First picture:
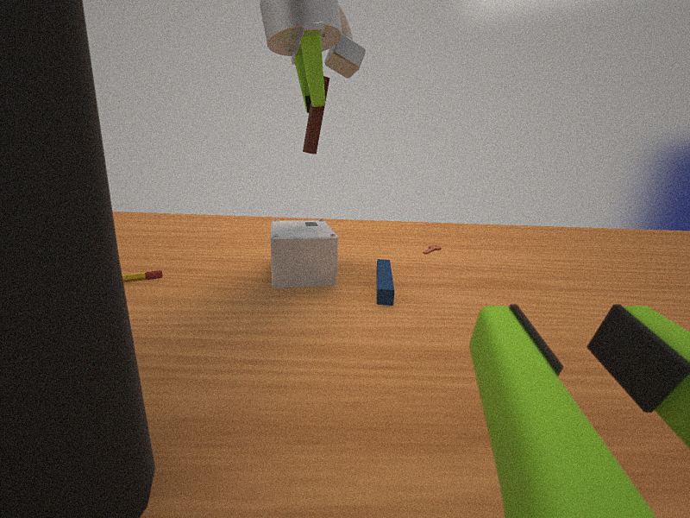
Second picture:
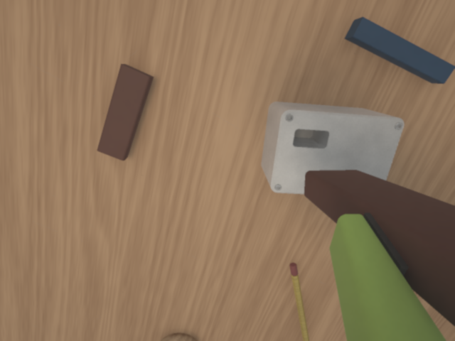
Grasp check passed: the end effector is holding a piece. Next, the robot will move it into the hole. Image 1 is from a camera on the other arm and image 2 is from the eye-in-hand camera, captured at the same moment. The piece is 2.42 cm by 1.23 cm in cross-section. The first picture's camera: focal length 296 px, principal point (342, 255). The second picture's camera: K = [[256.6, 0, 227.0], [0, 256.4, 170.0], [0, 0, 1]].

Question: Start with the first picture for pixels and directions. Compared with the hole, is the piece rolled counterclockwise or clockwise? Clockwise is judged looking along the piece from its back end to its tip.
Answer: counterclockwise
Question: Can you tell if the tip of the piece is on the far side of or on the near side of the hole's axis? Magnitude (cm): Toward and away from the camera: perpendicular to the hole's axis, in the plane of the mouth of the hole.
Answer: far side, 1.7 cm
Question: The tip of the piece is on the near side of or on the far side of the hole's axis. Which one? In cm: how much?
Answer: far side, 1.7 cm
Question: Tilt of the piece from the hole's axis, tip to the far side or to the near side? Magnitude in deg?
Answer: near side, 1°
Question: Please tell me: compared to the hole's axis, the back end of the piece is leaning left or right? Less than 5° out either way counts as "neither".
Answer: right
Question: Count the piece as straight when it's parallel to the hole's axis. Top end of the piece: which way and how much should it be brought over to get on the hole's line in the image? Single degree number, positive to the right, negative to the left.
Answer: -10°
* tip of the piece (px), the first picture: (309, 152)
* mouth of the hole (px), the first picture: (311, 224)
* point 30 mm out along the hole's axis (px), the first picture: (311, 197)
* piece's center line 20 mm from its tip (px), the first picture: (312, 134)
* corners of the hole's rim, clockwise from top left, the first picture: (304, 222), (315, 222), (318, 226), (306, 226)
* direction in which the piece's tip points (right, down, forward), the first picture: [-0.21, 0.95, 0.25]
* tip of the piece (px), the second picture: (332, 183)
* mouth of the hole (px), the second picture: (311, 139)
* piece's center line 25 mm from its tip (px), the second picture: (364, 202)
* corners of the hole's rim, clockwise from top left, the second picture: (295, 128), (330, 131), (326, 149), (292, 146)
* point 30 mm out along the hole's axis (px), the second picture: (327, 151)
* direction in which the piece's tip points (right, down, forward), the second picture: [-0.05, -0.20, 0.98]
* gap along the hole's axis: 7.8 cm
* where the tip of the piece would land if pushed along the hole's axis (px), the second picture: (287, 139)
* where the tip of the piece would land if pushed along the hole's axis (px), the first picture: (308, 221)
